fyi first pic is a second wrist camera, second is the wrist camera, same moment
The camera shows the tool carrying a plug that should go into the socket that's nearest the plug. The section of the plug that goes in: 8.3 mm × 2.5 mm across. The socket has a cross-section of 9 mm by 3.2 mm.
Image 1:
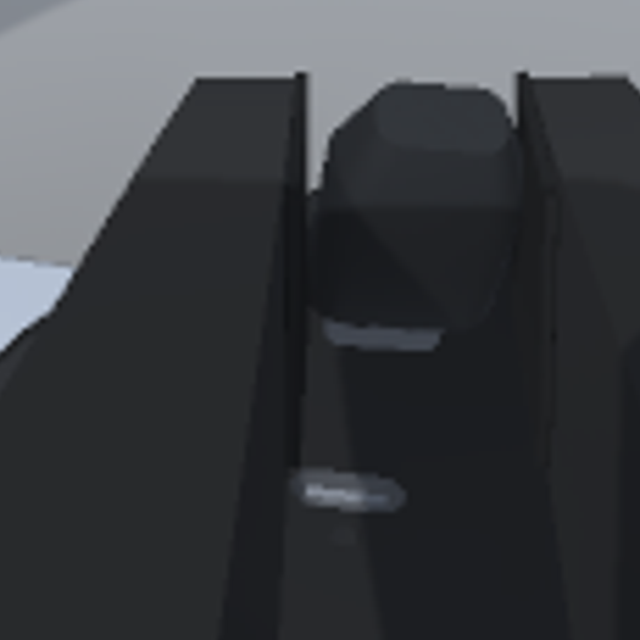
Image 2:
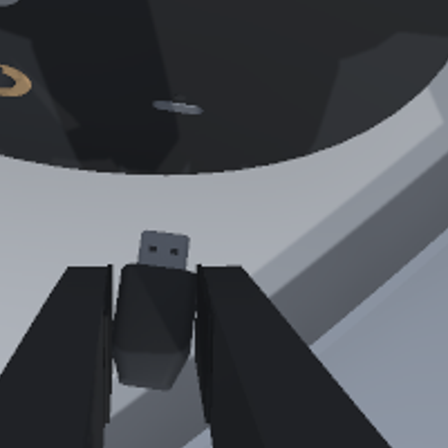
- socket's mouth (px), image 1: [347, 491]
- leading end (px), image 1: [381, 335]
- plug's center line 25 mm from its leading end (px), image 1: [439, 128]
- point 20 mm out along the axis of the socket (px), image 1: [384, 366]
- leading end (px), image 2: [165, 234]
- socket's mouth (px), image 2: [177, 107]
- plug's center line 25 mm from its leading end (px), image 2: [146, 378]
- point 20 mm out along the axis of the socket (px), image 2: [163, 209]
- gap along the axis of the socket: 24.5 mm
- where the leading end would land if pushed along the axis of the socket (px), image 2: [182, 108]
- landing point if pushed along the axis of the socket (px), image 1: [336, 491]
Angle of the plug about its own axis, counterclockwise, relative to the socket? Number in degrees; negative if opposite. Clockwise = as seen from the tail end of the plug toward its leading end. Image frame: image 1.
+4
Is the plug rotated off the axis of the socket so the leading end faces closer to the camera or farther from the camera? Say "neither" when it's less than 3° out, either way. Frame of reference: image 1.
neither
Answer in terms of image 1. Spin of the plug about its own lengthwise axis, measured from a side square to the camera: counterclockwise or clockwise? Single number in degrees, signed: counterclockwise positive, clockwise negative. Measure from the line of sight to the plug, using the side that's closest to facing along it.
+14
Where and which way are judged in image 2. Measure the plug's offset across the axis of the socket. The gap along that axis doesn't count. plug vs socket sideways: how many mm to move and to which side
0.9 mm, left
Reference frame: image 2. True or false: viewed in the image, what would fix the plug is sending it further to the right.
False
